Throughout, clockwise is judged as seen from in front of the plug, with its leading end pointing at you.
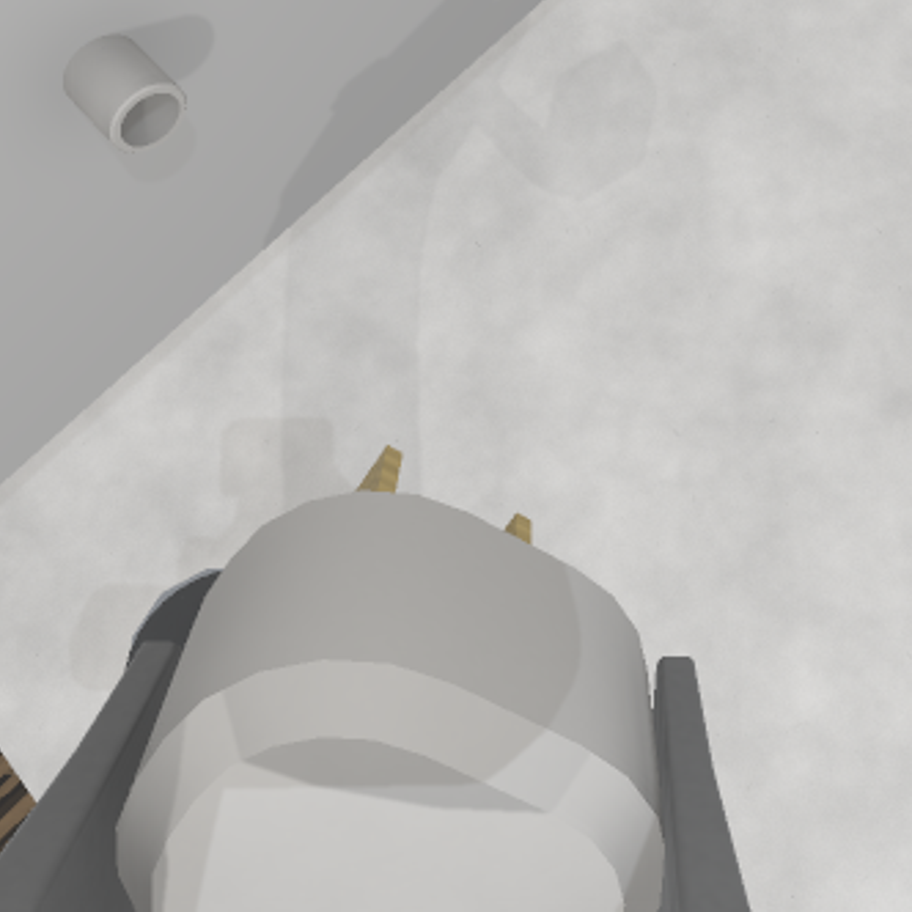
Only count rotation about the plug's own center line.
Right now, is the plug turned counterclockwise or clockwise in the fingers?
Counterclockwise
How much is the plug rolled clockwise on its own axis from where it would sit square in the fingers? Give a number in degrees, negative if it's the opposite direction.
-31
